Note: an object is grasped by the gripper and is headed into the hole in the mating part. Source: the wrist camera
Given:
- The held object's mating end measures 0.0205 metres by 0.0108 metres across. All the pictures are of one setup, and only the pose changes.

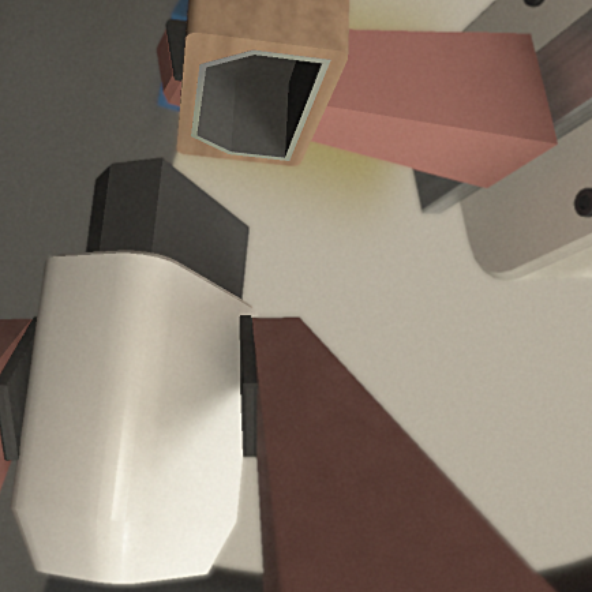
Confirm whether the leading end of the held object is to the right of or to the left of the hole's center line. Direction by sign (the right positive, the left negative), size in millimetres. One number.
-8.6
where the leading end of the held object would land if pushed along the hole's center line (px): (176, 122)
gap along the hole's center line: 9.5 mm

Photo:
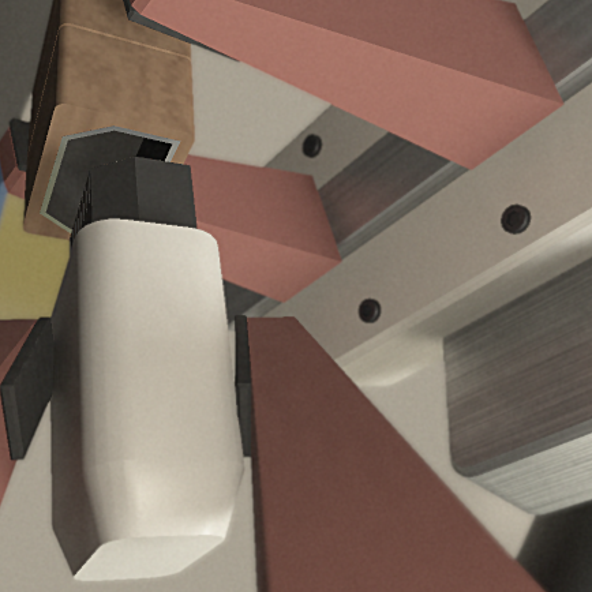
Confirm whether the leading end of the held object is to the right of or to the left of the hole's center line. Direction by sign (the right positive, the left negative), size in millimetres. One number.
+2.5
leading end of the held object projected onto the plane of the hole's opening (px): (123, 181)
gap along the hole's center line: 4.4 mm

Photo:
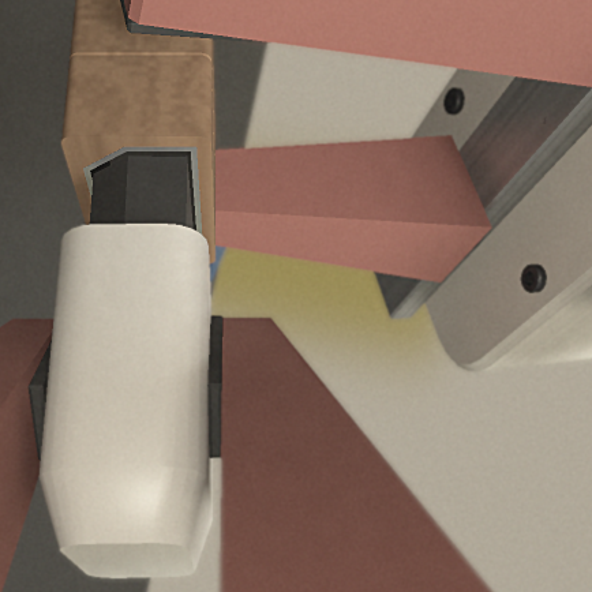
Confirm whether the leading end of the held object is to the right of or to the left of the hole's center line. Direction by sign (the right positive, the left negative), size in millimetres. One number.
0.0
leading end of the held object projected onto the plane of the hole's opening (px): (147, 208)
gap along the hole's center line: 0.2 mm

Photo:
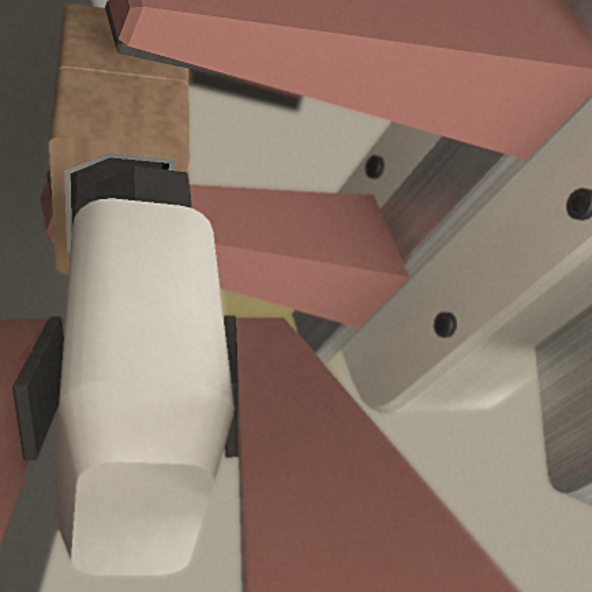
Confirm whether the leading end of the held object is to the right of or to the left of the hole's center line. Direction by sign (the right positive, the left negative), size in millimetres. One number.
+2.4
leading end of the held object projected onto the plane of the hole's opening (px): (135, 220)
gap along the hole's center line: 2.3 mm

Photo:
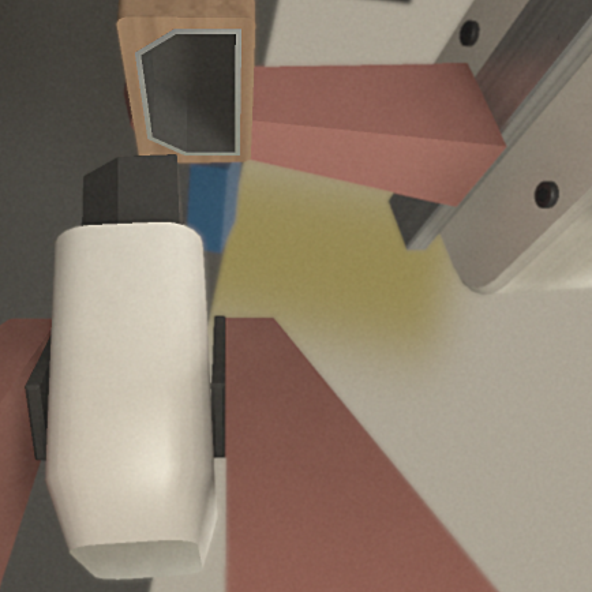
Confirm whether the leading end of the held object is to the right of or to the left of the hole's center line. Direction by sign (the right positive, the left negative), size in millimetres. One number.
-6.2
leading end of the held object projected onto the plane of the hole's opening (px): (143, 100)
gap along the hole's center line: 17.2 mm

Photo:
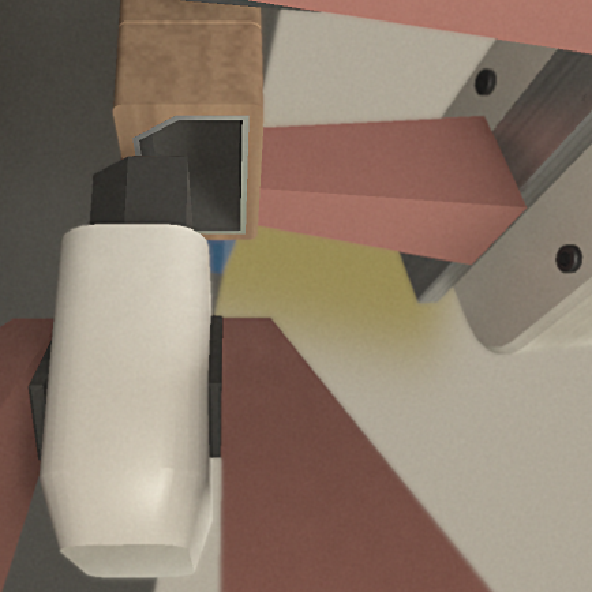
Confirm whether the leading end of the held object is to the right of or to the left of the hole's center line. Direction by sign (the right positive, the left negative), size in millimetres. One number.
-5.5
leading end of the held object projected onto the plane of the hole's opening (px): (148, 191)
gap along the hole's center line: 2.6 mm

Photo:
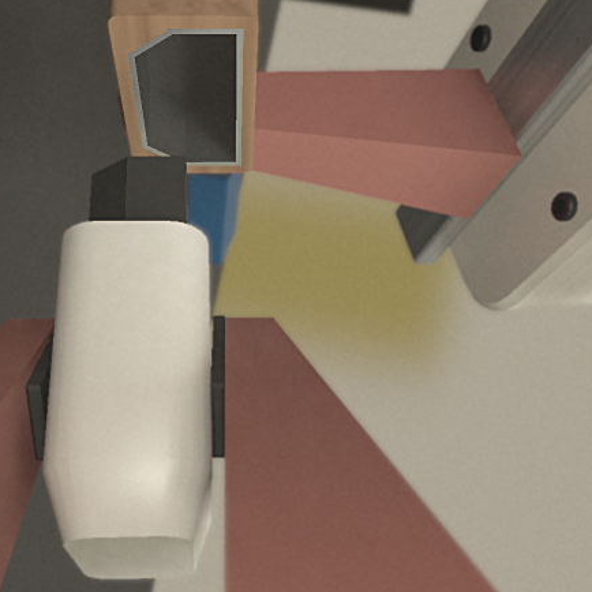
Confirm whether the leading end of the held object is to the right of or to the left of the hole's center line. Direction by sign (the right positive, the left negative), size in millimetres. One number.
-5.0
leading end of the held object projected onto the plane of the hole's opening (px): (147, 138)
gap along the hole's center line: 11.3 mm

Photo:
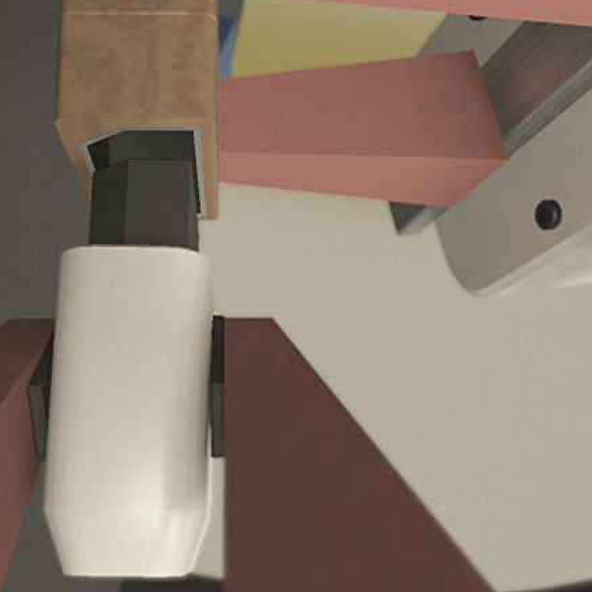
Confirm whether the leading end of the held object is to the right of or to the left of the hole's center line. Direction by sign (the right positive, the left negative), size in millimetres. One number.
+0.3
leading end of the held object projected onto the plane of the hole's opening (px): (150, 183)
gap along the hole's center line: 2.0 mm
